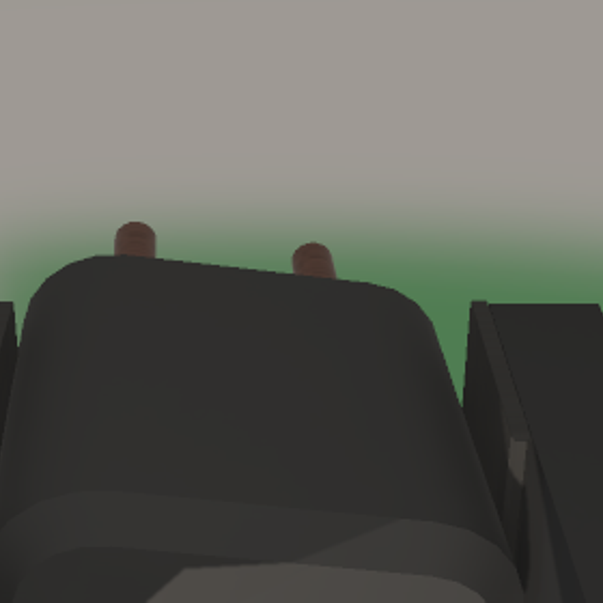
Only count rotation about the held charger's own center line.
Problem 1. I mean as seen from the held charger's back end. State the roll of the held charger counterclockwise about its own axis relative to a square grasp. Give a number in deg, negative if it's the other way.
-10
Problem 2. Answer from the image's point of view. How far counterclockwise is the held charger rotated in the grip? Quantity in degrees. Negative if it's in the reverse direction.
-10
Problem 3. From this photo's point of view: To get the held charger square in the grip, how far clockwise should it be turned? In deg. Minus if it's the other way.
-10
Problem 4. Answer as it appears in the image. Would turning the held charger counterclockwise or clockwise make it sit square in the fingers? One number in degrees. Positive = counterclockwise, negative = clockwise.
10
